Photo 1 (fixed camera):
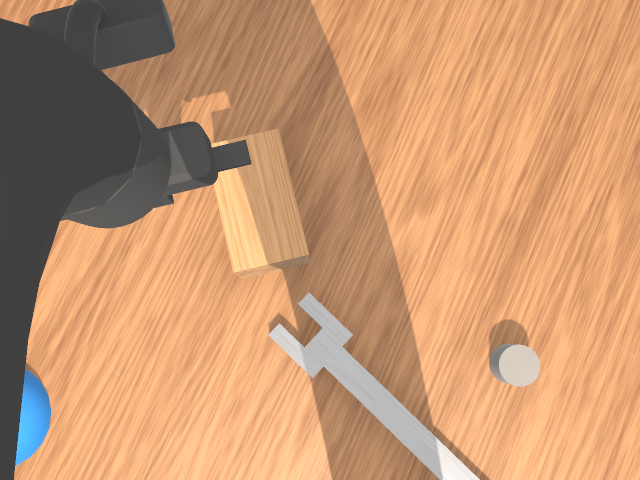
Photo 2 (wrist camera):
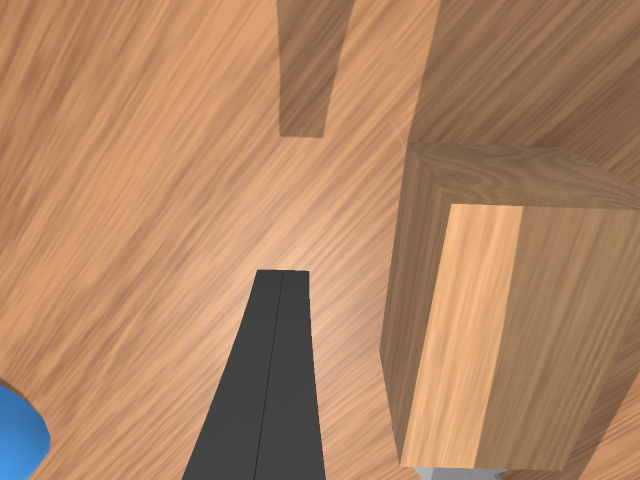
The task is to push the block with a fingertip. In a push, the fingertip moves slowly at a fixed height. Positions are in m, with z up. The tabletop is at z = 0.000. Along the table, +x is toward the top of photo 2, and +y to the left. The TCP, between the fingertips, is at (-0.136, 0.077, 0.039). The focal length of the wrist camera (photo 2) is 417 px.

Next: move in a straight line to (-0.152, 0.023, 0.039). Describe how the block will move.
It slides along with almost no turn.

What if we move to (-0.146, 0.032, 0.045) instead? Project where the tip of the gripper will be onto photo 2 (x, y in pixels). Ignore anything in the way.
(453, 324)

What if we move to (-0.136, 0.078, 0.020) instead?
(285, 244)
